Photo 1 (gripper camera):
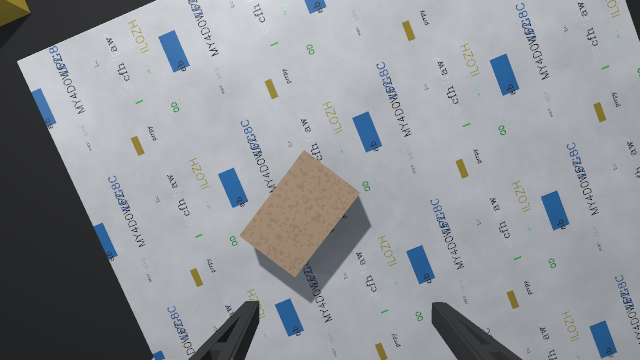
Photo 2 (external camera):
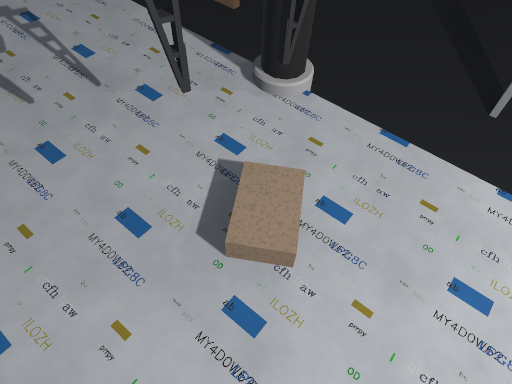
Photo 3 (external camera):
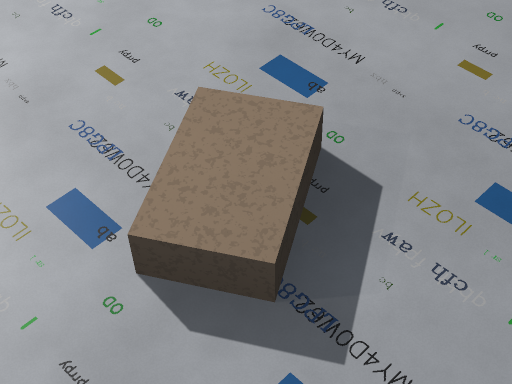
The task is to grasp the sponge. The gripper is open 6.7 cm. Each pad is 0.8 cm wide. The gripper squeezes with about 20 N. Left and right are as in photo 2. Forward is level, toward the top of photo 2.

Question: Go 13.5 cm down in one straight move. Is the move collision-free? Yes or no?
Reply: Yes
